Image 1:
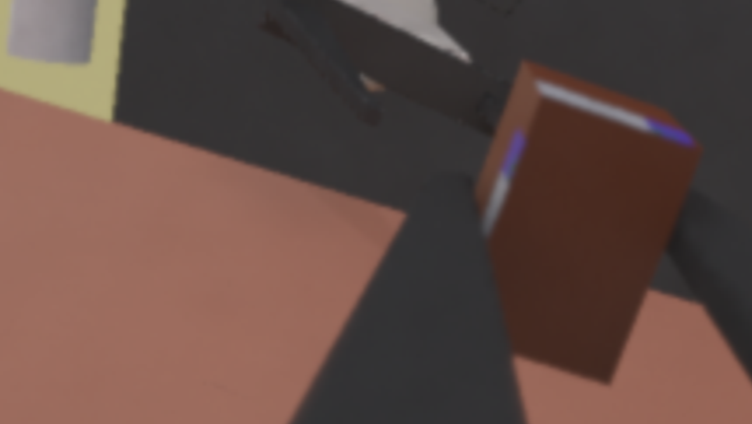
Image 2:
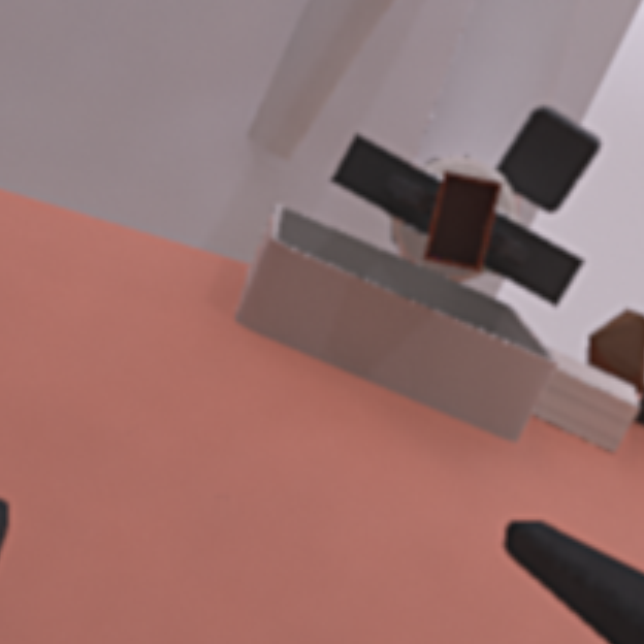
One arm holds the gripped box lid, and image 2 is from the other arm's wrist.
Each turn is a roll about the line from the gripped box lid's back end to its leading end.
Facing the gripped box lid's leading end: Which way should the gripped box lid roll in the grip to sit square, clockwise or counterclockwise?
clockwise

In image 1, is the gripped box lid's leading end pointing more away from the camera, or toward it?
away

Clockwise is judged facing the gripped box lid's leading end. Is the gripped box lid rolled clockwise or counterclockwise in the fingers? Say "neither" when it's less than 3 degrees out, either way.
counterclockwise

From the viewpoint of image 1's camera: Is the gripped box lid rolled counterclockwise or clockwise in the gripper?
clockwise
